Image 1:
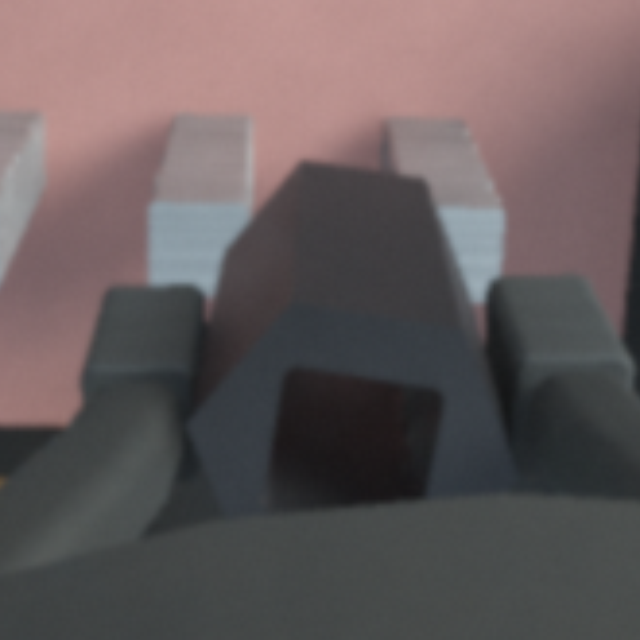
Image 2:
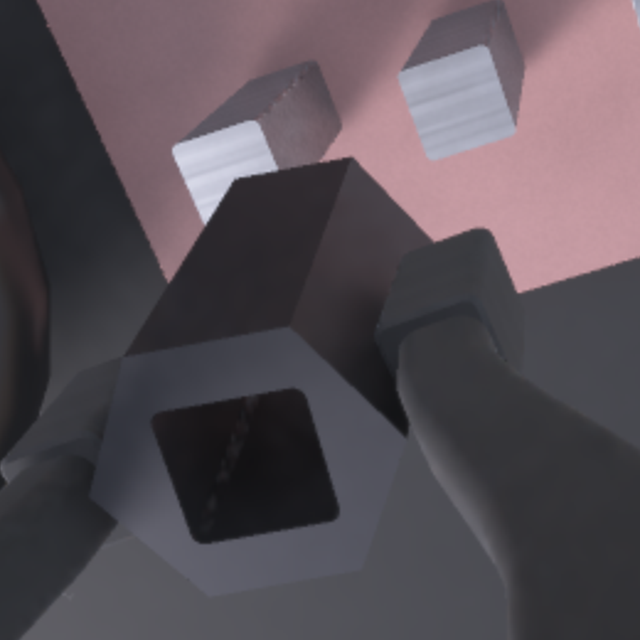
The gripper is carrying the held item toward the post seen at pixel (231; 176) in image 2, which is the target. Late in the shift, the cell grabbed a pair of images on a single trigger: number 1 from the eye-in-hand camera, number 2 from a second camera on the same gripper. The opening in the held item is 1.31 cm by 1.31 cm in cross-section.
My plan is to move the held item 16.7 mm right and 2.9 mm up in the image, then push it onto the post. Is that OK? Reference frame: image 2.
No. That move goes the wrong way. Swing the held item's rear end 3 degrees left and 2 degrees up in the image, pivoting on its leading end. Roll it 7 degrees counterclockwise, as seen from its rear end. Move the held item 16.7 mm left and 2.9 mm up in the image. Then guide it straight on.
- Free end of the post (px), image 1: (451, 255)
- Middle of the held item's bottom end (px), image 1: (345, 270)
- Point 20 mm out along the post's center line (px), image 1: (469, 313)
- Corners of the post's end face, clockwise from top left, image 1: (404, 207), (505, 209), (498, 302), (399, 300)
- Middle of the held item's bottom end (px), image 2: (320, 262)
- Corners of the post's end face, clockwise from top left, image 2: (169, 146), (256, 118), (292, 205), (207, 232)
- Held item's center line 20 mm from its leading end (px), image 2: (295, 331)
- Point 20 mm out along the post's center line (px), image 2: (192, 219)
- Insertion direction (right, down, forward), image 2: [0.00, -0.39, 0.92]
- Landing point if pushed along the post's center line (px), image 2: (355, 197)
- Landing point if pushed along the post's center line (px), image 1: (336, 194)
